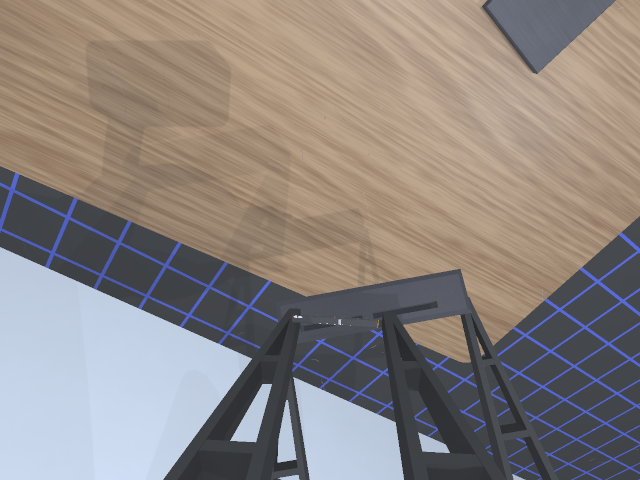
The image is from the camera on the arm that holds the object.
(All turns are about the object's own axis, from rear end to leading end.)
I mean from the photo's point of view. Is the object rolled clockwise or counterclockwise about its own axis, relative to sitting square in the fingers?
Clockwise
